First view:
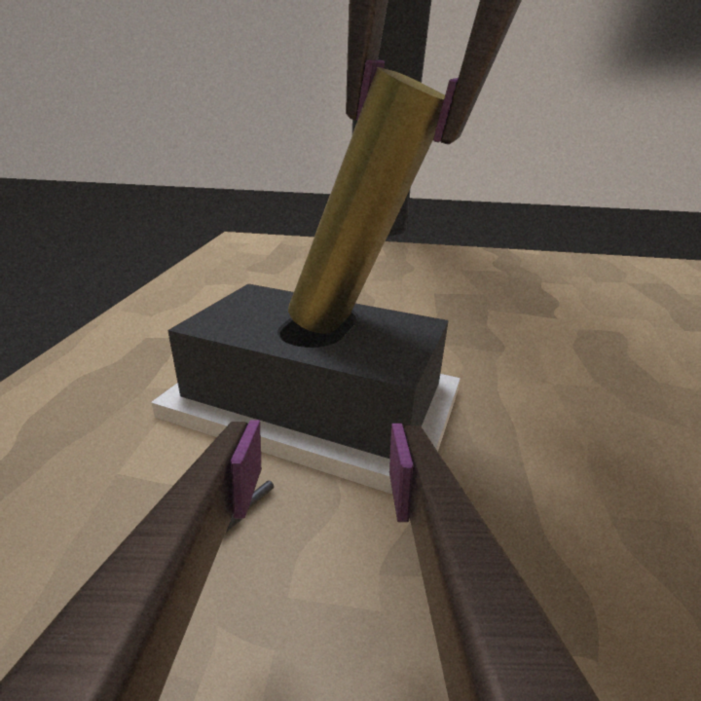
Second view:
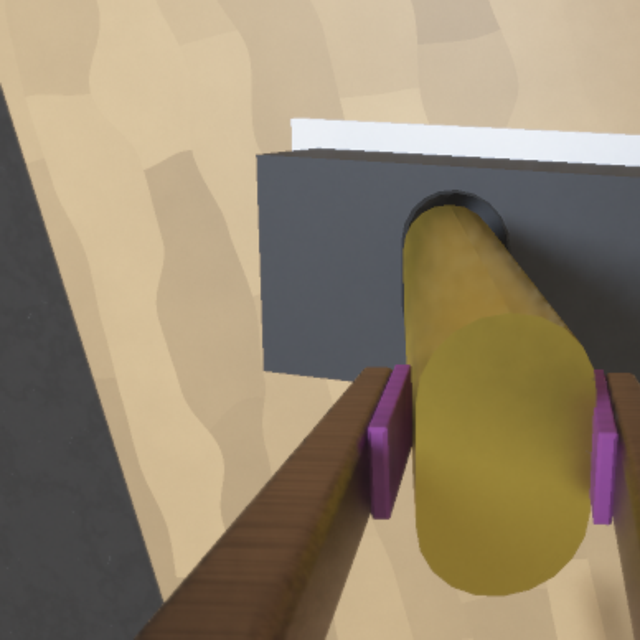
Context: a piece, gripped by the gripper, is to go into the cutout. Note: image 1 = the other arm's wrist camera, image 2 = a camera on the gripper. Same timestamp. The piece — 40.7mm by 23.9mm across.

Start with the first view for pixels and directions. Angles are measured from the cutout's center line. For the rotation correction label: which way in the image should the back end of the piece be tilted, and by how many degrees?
Left, 20°

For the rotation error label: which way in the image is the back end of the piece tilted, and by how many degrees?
Right, 20°

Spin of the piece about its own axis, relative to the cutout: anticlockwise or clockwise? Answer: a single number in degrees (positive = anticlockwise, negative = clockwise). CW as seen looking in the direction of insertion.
1

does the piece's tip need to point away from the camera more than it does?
no

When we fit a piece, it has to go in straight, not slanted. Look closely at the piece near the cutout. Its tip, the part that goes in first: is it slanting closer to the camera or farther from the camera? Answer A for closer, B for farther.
B

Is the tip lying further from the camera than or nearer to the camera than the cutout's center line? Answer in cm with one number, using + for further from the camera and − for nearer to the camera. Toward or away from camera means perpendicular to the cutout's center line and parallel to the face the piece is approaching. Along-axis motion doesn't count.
0.02

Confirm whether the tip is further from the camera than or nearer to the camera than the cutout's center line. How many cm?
Further, 0.02 cm
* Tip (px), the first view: (321, 309)
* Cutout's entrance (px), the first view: (319, 323)
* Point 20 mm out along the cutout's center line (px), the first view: (319, 283)
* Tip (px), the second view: (449, 280)
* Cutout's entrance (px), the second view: (454, 275)
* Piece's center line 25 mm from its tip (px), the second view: (457, 306)
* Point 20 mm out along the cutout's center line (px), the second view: (431, 294)
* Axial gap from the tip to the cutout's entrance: 0.74 cm
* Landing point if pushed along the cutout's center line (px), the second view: (456, 274)
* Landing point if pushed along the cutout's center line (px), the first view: (321, 323)
